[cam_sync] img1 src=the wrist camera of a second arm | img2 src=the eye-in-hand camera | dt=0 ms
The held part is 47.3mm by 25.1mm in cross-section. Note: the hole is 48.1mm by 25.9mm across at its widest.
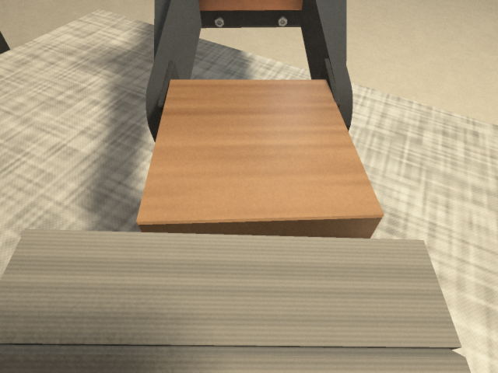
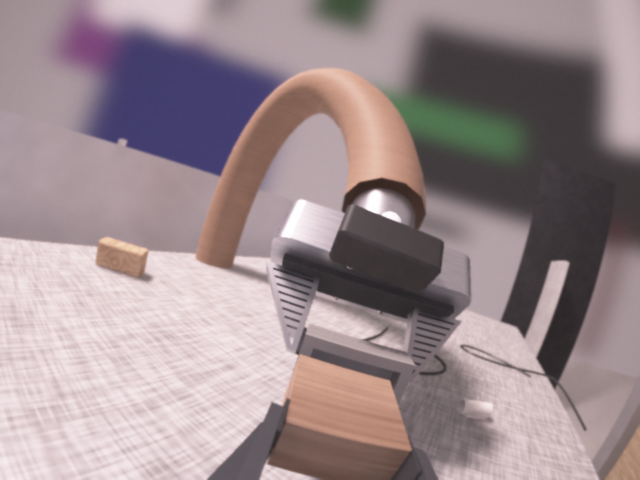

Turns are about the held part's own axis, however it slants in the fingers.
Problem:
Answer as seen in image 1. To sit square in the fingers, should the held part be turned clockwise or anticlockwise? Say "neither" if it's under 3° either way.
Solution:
neither
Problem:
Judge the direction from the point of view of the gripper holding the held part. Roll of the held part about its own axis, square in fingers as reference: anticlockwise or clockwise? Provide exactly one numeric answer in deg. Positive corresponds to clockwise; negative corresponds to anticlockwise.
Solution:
-2
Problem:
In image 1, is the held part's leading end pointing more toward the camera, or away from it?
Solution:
toward
